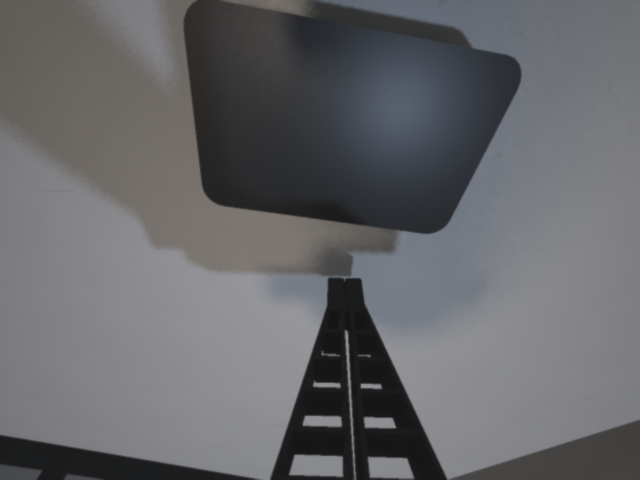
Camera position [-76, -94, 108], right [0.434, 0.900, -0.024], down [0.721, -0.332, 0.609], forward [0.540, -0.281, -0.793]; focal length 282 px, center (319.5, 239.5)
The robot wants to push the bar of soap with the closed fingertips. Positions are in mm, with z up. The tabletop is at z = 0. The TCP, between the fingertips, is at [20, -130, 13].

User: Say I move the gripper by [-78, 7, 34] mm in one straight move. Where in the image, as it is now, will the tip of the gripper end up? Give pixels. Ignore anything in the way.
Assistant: [248, 177]

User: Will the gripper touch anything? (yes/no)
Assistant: no
